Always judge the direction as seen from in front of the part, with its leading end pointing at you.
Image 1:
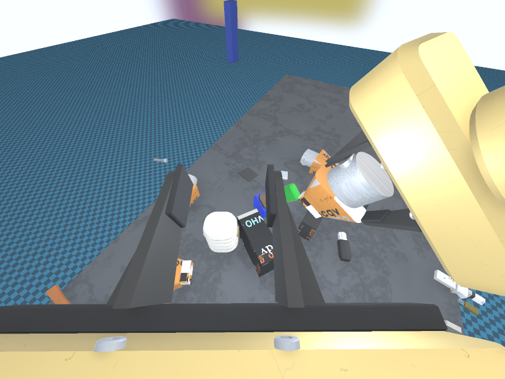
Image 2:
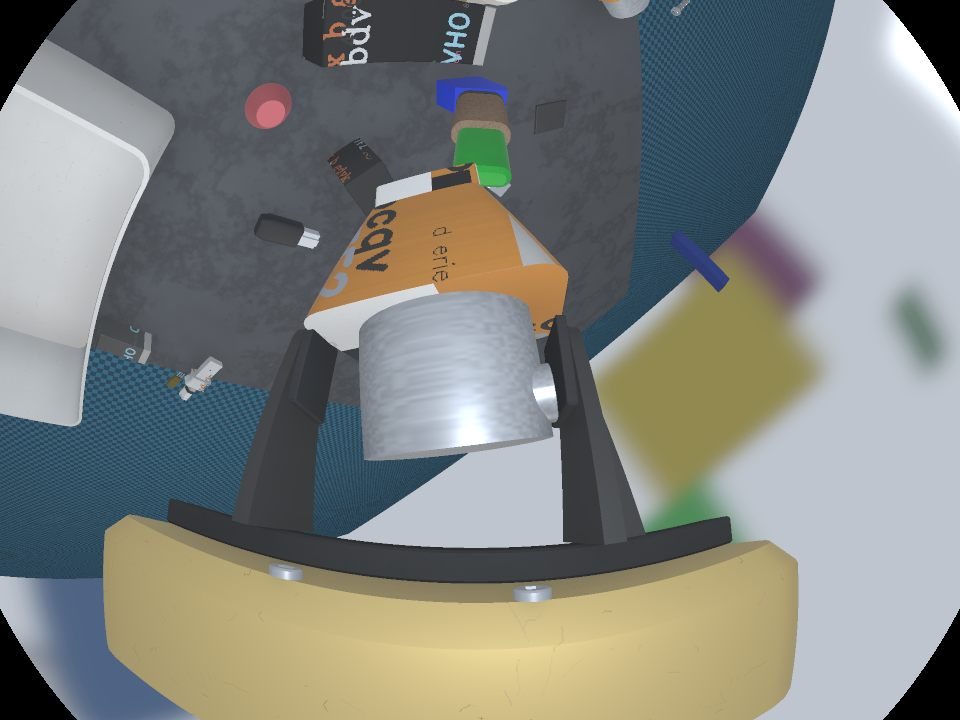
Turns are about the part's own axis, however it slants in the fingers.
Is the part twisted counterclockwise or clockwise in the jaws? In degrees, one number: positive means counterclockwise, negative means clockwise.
-9.0

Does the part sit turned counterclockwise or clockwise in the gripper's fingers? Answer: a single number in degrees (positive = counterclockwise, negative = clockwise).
-9.0
